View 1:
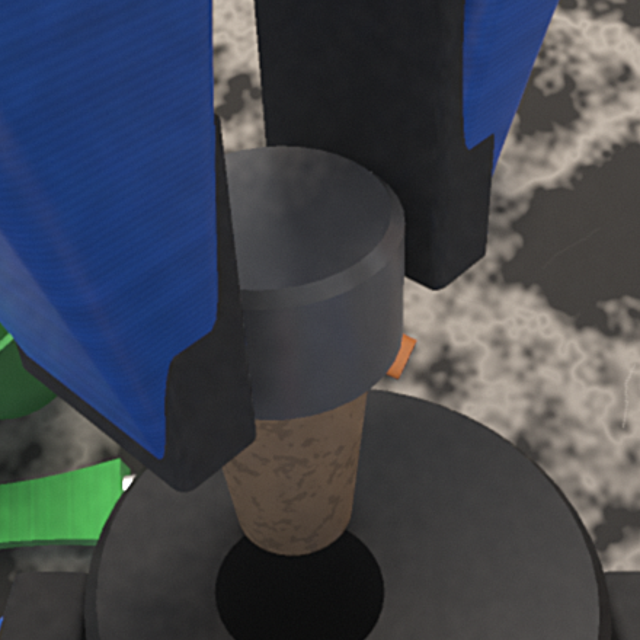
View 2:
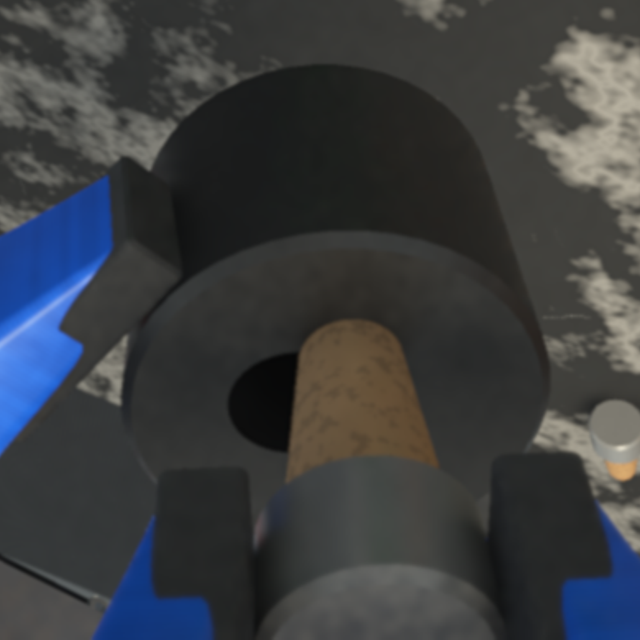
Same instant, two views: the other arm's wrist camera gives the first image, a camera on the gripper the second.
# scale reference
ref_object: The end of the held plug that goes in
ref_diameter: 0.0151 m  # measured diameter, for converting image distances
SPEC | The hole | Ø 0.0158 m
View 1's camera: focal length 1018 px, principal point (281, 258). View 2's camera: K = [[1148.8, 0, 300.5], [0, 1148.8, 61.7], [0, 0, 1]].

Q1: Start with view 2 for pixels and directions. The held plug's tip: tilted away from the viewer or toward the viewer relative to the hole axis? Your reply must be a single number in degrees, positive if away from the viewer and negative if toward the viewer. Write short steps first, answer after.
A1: Tip at (351, 360)
30 mm back along its center line: (375, 597)
If it were straight, that would be at (381, 605)
The difference has a component of 8.7 px toward the viewer
At about 7.33 px/mm, that's 8.7 / 7.33 = 1.2 mm
Its tail end leans asin(1.2 / 30) = 2° that way, so its tip points away from the viewer
So: 2
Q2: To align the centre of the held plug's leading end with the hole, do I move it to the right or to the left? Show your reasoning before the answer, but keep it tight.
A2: Tip at (351, 360), hole at (297, 404)
Gap along the axis ≈ 0.4 mm
Pushed straight in, it lands at (350, 358)
Its miss has a component of 57.5 px to the right
Scale that way ≈ 8.95 px/mm
Offset = 57.5 / 8.95 = 6.4 mm
So: Left
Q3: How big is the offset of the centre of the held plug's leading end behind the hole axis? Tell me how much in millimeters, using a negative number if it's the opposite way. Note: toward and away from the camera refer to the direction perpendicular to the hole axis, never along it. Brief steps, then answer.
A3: View 2: tip at (351, 360), hole at (297, 404)
View 1: tip at (294, 506), hole at (299, 587)
Let g be the gap along the axis, d the offset away from view 2's camera, and s the offset to the right in view 2
s ≈ 6.4 mm
In view 2 it looks -4.2 mm out along the axis: 0.72 g + 0.7 d - 0.02 s = -4.2
In view 1 it looks 7.7 mm out along the axis: 0.55 g - 0.56 d + 0.62 s = 7.7
Solving: g = 0.4 mm, d = -6.3 mm
So: -6.3
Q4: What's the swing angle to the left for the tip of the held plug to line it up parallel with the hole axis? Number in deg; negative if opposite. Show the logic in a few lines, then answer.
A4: Tip at (351, 360)
30 mm back along its center line: (375, 597)
If it were straight, that would be at (381, 605)
The difference has a component of 5.6 px to the left
At about 11.47 px/mm, that's 5.6 / 11.47 = 0.5 mm
Its tail end leans asin(0.5 / 30) = 1° that way, so its tip points to the right
So: 1
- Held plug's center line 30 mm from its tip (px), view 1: (274, 273)
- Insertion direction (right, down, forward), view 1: [0.02, 0.78, 0.63]
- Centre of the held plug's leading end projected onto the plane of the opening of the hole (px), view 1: (294, 508)
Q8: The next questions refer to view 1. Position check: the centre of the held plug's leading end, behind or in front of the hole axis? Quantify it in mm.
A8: Behind, 8.9 mm
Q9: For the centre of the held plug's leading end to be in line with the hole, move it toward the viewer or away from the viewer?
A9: Toward
